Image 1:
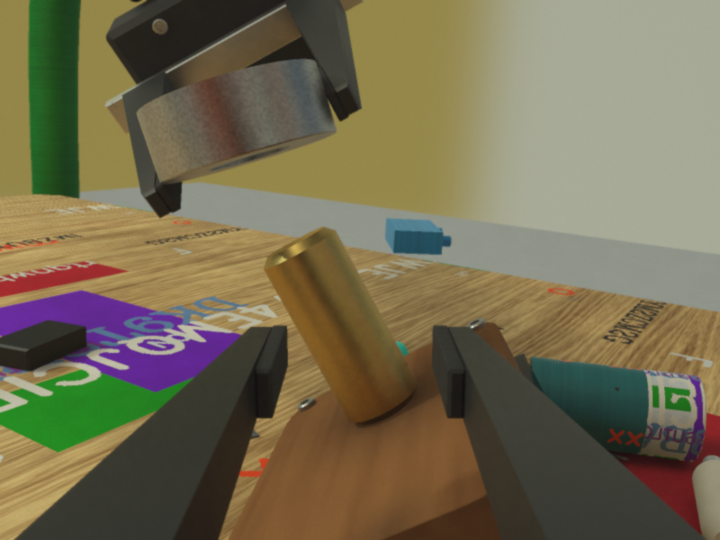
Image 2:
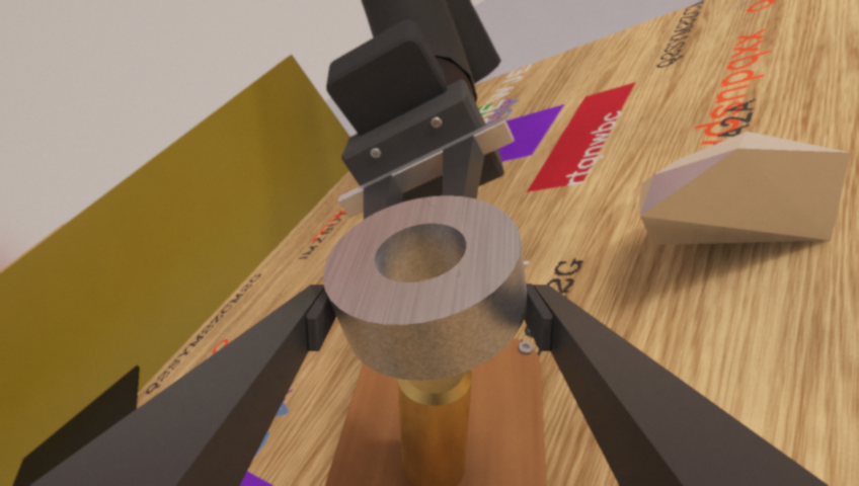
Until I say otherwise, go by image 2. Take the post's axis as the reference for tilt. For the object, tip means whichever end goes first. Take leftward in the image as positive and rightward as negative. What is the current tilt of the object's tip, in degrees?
-11°
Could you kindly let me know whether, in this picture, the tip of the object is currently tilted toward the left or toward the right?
The tip is tilted toward the right.
